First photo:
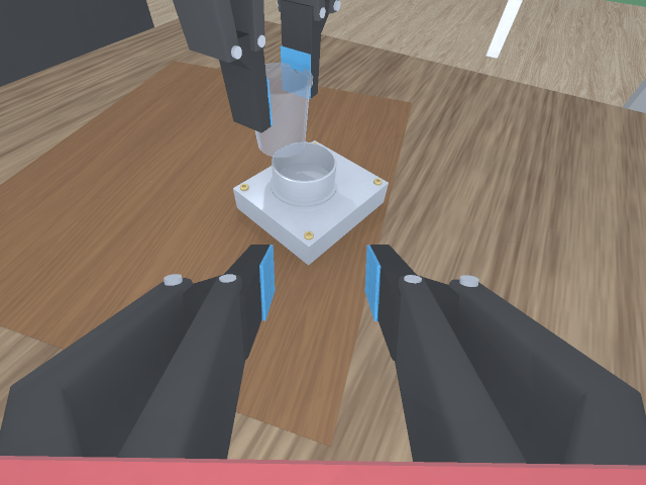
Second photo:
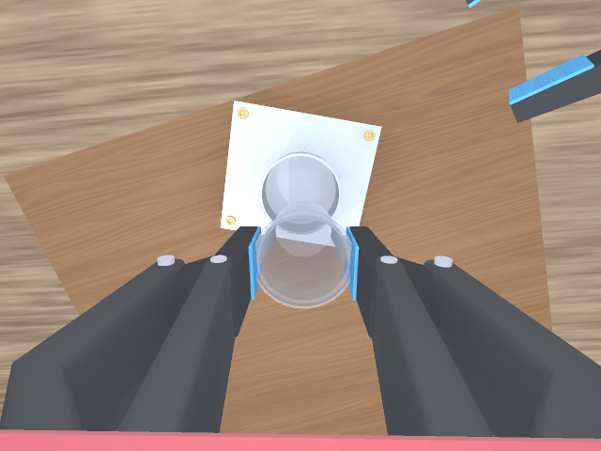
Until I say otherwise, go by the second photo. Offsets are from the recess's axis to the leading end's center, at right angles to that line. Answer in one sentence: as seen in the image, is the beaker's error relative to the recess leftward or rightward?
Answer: Its error is rightward.
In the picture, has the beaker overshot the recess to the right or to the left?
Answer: It has overshot to the right.
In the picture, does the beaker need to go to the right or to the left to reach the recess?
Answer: It needs to go to the left.
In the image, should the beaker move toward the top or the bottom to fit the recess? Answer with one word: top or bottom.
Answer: top
